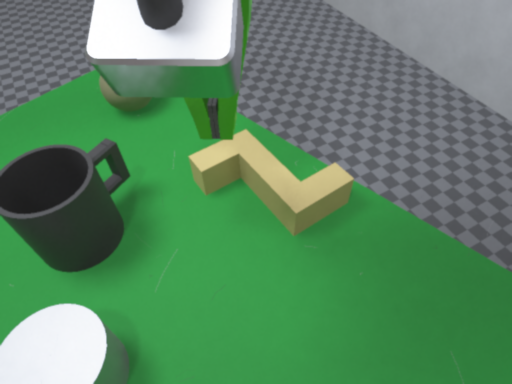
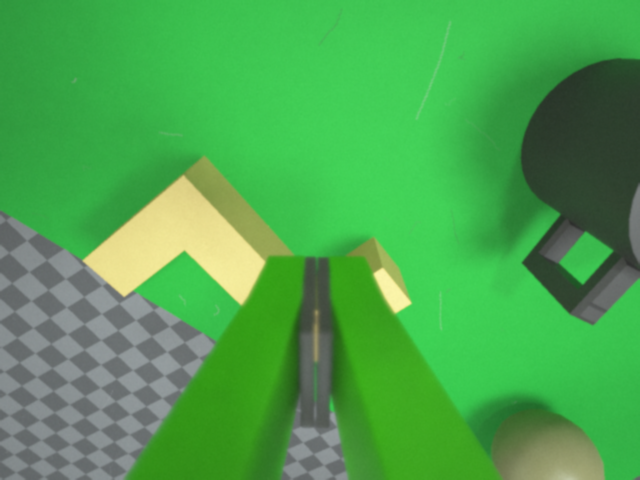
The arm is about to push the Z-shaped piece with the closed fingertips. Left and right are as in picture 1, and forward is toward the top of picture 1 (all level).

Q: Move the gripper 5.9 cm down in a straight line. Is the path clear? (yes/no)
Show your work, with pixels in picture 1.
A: Path of the gripper's tip: [218, 128] to [226, 189]
Height above the table: 11.7 cm to 5.7 cm
Nothing is in the way.
Answer: yes
